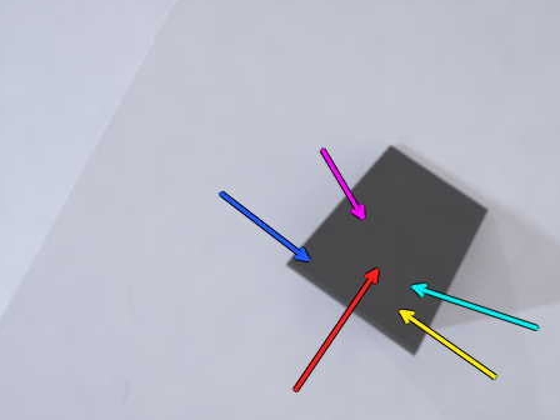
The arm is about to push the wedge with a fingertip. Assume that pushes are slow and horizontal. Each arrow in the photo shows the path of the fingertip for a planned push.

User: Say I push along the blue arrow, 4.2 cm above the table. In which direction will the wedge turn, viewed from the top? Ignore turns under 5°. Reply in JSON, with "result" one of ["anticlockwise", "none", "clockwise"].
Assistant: {"result": "anticlockwise"}
